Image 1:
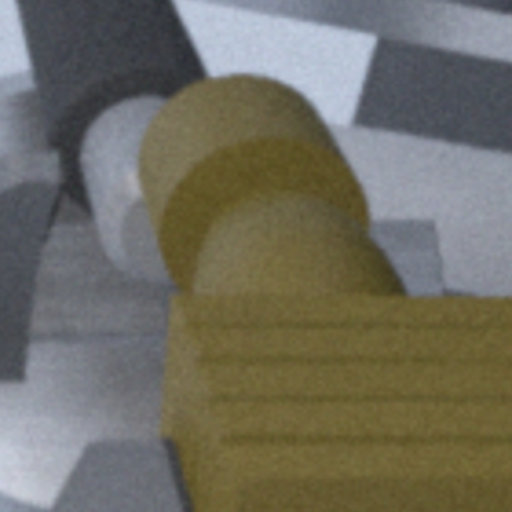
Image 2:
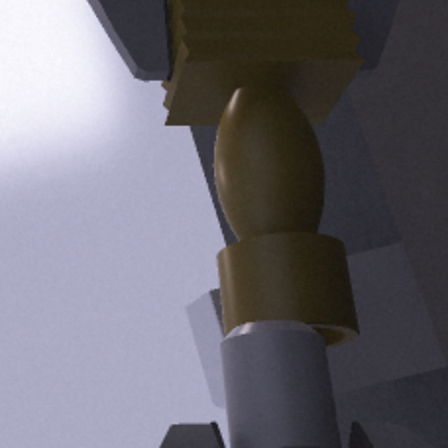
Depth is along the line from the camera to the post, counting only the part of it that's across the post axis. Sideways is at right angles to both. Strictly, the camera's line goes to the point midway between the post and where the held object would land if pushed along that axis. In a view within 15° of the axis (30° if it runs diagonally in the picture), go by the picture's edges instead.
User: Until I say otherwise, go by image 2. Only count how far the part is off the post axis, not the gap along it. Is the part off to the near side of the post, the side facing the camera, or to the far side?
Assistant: far
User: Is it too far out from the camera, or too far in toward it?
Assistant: Too far out from the camera, 10 mm.
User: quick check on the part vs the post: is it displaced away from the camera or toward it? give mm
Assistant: away from the camera, 10 mm
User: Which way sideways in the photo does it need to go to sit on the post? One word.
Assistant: left
